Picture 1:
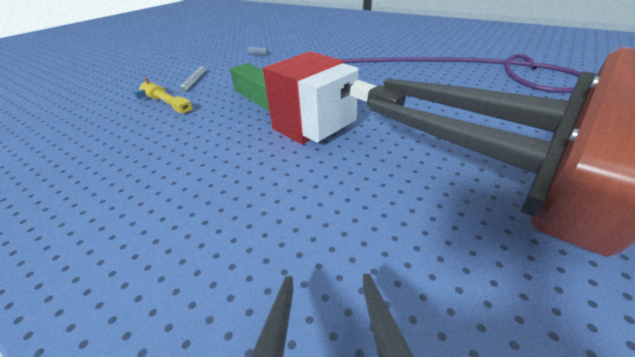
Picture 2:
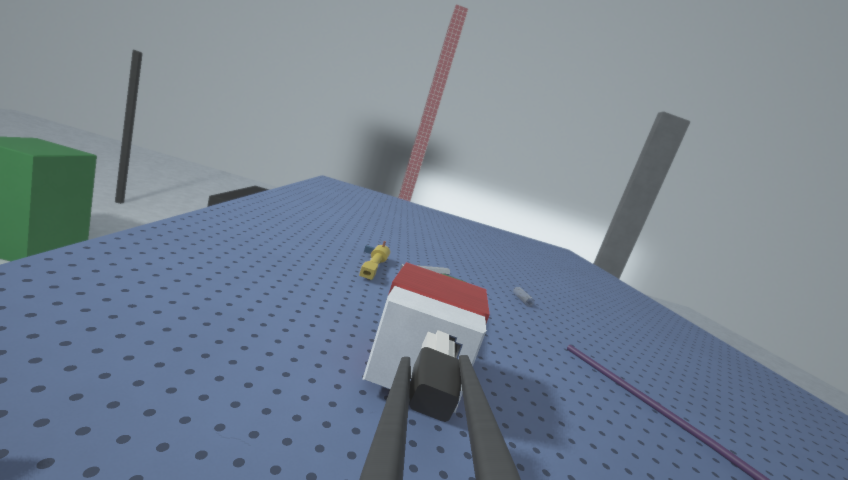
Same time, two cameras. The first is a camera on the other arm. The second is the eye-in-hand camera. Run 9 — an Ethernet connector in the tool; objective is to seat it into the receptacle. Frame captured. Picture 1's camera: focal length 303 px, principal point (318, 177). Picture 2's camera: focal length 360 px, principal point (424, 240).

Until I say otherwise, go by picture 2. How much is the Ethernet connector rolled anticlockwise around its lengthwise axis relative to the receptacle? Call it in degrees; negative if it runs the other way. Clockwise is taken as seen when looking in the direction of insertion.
-5

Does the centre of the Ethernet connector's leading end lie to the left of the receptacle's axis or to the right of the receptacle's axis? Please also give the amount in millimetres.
Left, 3.5 mm

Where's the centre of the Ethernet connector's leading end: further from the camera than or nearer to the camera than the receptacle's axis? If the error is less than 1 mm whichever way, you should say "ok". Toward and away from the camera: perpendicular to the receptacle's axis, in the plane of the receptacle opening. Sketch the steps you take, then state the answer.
Picture 2: tip at (438, 342), receptacle at (445, 347)
Picture 1: tip at (355, 88), receptacle at (346, 91)
Let g be the gap along the axis, d the offset away from picture 2's camera, and s the offset to the right in picture 2
s ≈ -3.5 mm
In picture 2 it looks -1.2 mm out along the axis: 0.46 g + 0.89 d + 0.02 s = -1.2
In picture 1 it looks 5.2 mm out along the axis: 0.8 g + 0.38 d + 0.47 s = 5.2
Solving: g = 12.1 mm, d = -7.5 mm
=> Nearer

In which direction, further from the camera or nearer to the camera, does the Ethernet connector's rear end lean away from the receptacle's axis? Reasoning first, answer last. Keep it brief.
If it were straight, the Ethernet connector would be seen about 27° from end-on
It's seen about 31° from end-on
Its rear end leans 31 - 27 = 4° further from the camera, so its tip points nearer to the camera
=> Further
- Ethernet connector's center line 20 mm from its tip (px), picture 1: (379, 97)
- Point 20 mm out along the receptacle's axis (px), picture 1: (367, 98)
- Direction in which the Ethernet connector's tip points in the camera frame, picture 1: [-0.75, -0.44, 0.50]
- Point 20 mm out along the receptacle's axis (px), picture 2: (442, 371)
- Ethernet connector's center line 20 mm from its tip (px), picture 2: (436, 373)
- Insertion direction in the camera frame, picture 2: [0.12, -0.18, 0.98]
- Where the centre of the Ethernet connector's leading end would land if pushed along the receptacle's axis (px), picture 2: (440, 330)
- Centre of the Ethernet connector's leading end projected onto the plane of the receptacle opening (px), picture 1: (342, 84)
